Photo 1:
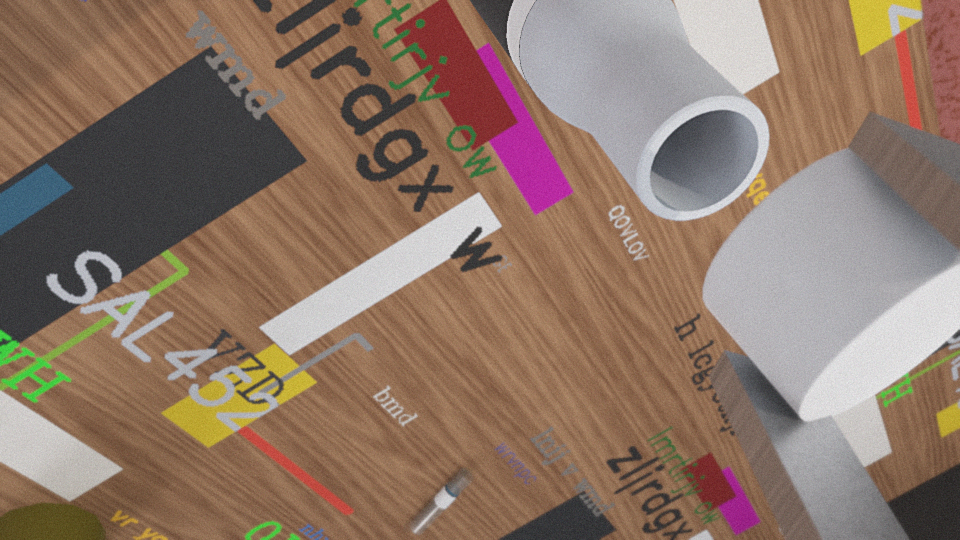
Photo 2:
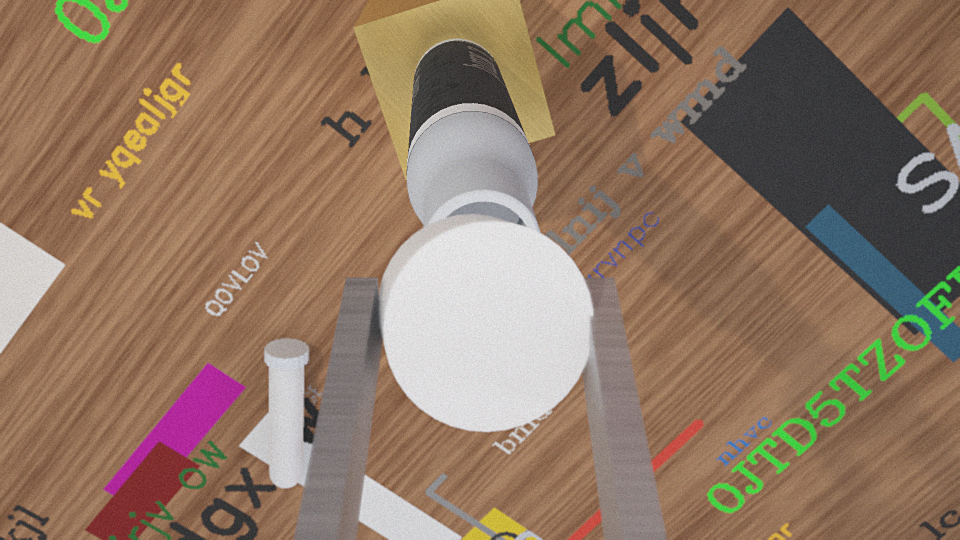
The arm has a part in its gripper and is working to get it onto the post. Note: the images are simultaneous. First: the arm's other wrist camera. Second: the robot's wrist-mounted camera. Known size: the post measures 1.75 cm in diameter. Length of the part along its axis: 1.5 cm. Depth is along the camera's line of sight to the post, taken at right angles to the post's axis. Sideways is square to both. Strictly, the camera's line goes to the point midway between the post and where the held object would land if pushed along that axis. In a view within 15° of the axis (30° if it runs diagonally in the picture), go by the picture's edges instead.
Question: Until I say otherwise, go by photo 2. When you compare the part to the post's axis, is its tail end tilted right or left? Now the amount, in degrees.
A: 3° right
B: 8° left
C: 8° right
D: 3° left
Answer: C

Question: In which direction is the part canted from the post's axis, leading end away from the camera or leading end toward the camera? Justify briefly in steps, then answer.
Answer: Leading end at [470, 306]
10 mm back along its center line: [483, 319]
If it were straight, that would be at [474, 343]
The difference has a component of 20.4 px toward the camera
At about 7.61 px/mm, that's 20.4 / 7.61 = 2.7 mm
Its tail end leans asin(2.7 / 10) = 16° that way, so its leading end points away from the camera
So: away
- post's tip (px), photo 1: [704, 162]
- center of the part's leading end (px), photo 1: [795, 233]
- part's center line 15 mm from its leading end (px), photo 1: [900, 340]
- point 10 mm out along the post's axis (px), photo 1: [745, 208]
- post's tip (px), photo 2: [482, 247]
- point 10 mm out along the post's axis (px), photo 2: [486, 274]
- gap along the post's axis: 18.6 mm
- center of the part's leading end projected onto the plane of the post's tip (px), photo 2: [464, 251]
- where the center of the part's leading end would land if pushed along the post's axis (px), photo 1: [711, 143]

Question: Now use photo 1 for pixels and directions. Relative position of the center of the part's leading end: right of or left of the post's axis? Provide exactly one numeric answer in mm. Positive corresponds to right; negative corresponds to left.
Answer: 2.1

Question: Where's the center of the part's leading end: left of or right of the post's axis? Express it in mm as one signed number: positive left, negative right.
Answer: -2.1
